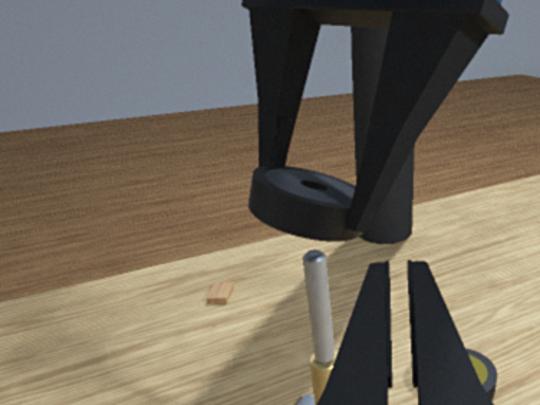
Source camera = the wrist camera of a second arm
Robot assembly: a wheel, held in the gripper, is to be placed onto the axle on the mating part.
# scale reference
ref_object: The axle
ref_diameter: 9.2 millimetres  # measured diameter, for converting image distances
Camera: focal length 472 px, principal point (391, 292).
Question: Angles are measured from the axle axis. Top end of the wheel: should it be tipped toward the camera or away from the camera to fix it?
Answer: toward
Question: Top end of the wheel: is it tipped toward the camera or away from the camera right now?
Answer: away
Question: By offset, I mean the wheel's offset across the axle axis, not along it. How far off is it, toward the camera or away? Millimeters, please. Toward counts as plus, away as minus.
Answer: +4 mm
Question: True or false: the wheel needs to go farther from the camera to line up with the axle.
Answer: True
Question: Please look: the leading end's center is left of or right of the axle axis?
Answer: left
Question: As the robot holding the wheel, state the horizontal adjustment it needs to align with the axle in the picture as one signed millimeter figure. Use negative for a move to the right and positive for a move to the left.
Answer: -1 mm
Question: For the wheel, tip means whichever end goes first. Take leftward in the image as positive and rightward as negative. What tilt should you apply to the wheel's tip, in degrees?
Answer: -17°
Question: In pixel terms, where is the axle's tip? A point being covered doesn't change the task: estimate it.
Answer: (313, 252)
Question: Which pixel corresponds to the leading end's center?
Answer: (306, 218)
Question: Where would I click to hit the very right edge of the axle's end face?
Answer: (321, 252)
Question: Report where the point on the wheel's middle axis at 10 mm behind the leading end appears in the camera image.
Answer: (312, 192)
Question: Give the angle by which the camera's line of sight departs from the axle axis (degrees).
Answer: 62
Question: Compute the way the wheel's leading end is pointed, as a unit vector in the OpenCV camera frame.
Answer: [-0.27, 0.86, 0.42]
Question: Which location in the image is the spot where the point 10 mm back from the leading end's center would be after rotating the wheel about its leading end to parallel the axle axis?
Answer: (304, 192)
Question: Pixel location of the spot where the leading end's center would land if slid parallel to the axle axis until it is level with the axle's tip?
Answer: (311, 257)
